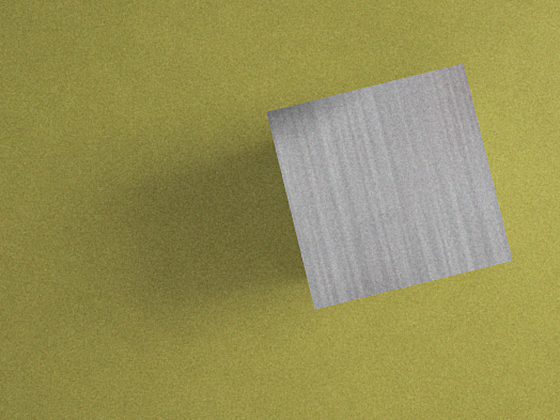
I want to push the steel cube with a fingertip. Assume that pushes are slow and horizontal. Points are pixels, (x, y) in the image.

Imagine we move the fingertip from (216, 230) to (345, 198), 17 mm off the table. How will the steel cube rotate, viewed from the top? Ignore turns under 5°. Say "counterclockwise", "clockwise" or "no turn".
no turn
